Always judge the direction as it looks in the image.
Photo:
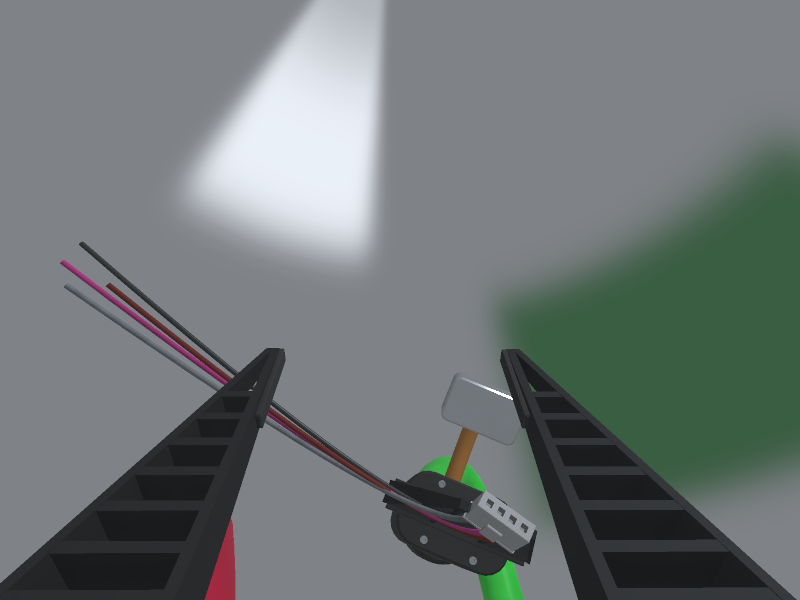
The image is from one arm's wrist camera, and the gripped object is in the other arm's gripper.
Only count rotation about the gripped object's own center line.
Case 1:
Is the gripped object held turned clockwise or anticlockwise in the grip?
clockwise
